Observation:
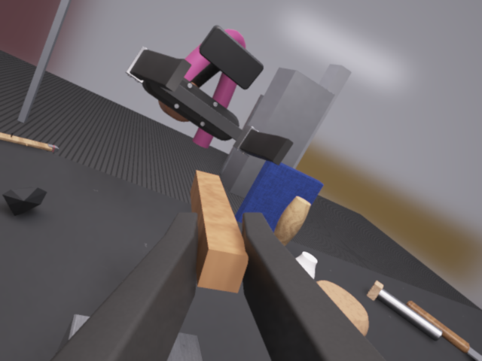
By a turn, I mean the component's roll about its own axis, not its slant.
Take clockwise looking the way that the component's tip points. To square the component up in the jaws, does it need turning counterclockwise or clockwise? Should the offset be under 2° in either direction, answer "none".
counterclockwise
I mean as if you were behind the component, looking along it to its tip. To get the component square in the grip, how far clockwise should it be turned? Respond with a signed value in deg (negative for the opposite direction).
-16
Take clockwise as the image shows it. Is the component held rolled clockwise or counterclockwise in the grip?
clockwise
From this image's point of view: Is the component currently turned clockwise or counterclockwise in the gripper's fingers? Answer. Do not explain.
clockwise
